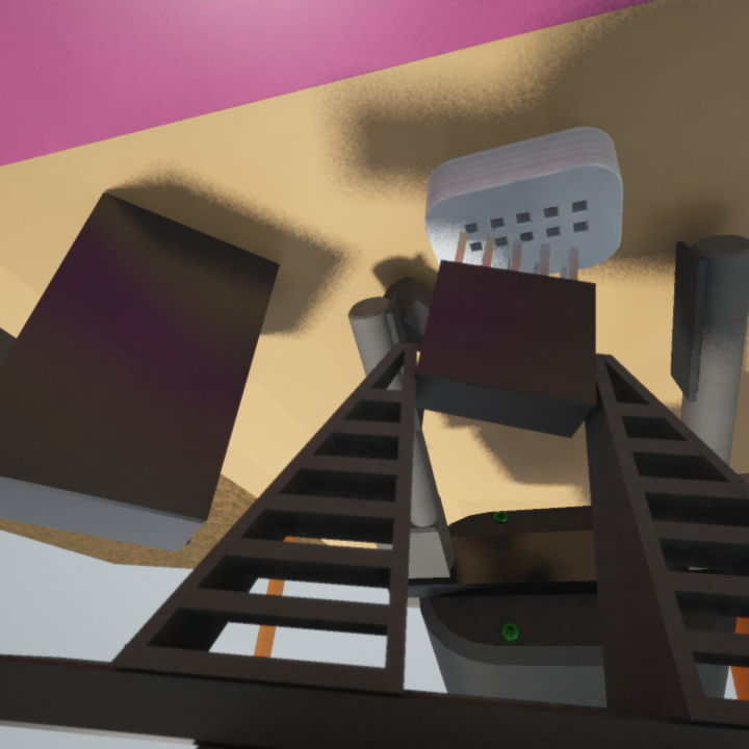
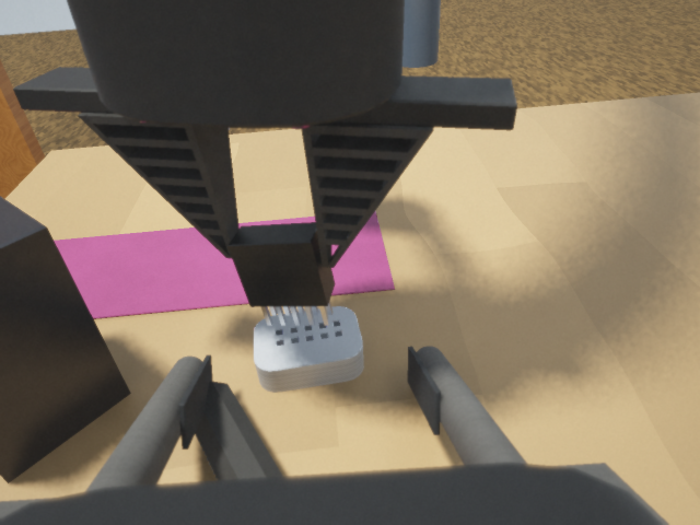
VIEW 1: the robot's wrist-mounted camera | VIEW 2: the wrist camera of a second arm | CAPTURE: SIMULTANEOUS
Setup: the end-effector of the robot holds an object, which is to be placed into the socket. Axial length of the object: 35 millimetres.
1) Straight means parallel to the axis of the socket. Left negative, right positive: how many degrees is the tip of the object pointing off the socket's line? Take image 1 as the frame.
6.5°

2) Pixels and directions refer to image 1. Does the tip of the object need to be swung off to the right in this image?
No.

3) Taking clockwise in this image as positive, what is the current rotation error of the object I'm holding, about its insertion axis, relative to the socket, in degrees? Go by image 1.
+19.7°

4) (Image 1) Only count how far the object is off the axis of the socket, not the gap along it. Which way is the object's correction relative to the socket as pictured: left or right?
Right

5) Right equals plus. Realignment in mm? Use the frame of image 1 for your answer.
2.1 mm

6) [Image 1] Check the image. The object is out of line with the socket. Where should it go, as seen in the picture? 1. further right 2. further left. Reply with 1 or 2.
1

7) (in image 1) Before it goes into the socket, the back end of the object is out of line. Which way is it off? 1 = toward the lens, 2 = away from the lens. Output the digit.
1

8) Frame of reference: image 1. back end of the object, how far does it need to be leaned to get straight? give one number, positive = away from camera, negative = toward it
+2.3°
